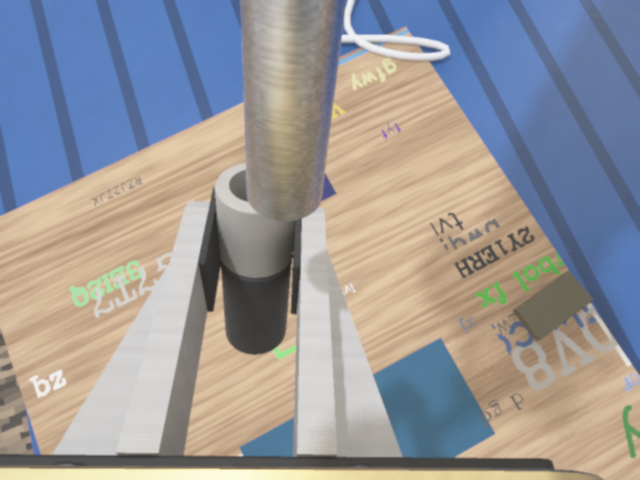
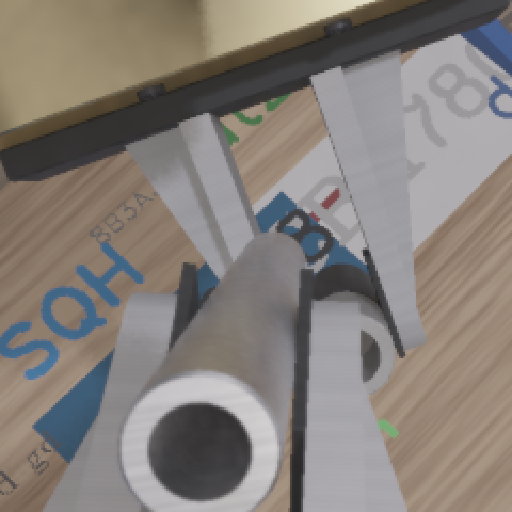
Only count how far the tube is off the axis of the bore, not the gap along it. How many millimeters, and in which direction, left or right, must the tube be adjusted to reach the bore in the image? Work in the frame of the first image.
5 mm, left
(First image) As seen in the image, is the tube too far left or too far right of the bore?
Too far right
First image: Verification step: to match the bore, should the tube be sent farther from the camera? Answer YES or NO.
YES
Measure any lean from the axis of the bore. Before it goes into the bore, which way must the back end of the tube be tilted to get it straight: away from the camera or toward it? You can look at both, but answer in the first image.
The back end must be tilted 4° away from the camera.
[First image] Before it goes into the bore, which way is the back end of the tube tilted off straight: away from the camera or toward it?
The back end is tilted 4° toward the camera.
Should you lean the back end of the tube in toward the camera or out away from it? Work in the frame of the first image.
away
